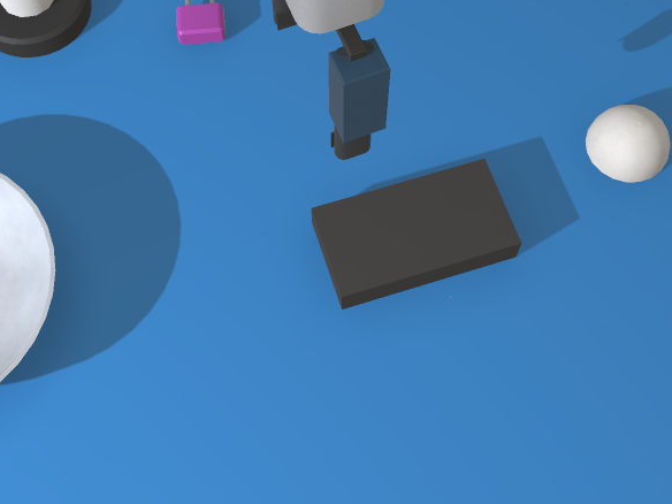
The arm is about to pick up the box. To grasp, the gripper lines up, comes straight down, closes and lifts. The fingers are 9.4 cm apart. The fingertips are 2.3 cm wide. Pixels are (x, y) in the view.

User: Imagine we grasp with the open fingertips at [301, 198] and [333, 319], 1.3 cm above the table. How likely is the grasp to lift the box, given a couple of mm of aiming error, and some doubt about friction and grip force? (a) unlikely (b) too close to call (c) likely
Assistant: c
